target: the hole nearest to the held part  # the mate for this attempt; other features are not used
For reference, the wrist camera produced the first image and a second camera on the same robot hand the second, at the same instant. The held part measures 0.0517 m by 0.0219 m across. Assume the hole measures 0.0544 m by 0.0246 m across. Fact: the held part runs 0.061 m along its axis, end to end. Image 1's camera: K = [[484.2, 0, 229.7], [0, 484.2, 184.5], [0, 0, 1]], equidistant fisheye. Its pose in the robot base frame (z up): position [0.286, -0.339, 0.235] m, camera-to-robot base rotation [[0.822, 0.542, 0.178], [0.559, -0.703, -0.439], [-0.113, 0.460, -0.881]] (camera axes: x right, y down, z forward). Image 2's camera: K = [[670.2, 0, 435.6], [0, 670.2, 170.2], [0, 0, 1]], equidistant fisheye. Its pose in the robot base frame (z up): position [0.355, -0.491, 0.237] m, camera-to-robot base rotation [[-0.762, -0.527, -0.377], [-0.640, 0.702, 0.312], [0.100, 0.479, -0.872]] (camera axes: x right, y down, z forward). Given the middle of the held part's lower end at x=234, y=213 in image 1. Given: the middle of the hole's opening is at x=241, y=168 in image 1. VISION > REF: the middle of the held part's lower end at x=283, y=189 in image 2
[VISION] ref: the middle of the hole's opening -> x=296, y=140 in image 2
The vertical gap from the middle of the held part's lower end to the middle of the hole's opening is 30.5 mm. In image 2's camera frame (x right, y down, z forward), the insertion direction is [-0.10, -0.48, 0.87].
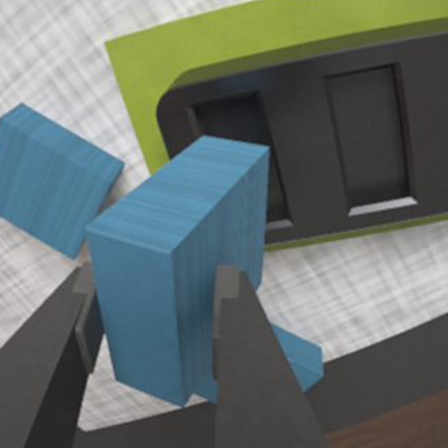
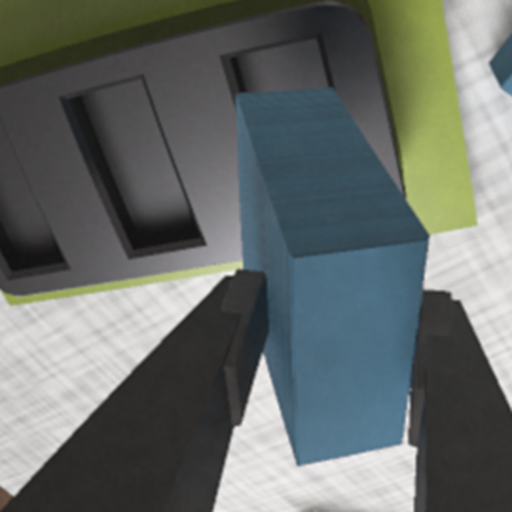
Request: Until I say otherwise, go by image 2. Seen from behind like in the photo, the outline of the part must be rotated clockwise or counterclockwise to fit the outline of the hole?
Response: counterclockwise
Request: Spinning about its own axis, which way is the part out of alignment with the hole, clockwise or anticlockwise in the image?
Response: It's out clockwise.
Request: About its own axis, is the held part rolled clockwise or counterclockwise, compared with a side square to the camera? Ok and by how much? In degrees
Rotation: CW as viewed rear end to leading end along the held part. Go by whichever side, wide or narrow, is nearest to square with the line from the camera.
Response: 18° clockwise
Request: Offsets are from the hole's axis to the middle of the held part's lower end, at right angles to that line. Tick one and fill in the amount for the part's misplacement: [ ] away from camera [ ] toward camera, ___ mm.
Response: Toward camera, 1.7 mm
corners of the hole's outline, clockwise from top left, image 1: x=191, y=110, x=256, y=95, x=287, y=222, x=229, y=231
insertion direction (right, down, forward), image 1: [0.11, -0.46, 0.88]
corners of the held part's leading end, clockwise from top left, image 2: x=238, y=94, x=329, y=88, x=322, y=267, x=245, y=277
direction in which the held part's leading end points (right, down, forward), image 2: [-0.38, -0.48, 0.79]
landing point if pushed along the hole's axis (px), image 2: x=294, y=134
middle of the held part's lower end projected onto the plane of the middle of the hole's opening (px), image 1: x=243, y=172
